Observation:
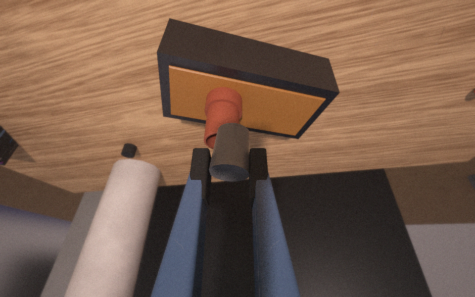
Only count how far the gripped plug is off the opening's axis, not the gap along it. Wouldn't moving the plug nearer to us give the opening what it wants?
No
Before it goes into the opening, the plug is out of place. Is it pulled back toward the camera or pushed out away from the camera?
Pulled back
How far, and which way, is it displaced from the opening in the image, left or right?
6.8 mm right
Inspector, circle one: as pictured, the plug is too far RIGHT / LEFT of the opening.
Right
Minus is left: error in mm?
6.8 mm
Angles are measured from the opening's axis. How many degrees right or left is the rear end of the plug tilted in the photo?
3° left.
